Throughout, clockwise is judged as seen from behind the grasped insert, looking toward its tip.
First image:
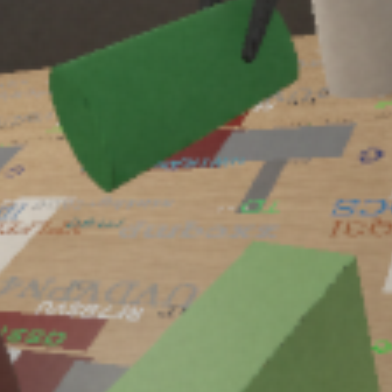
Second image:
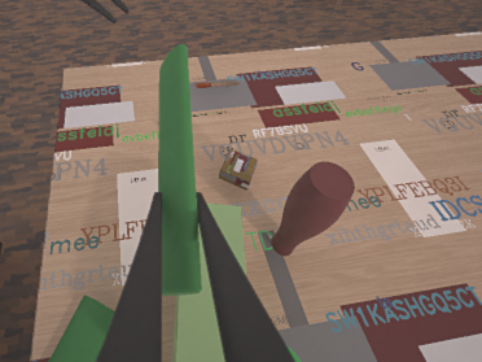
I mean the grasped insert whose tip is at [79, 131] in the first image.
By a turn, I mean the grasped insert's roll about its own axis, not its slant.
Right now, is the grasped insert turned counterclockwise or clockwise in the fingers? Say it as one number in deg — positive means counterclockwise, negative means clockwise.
-19
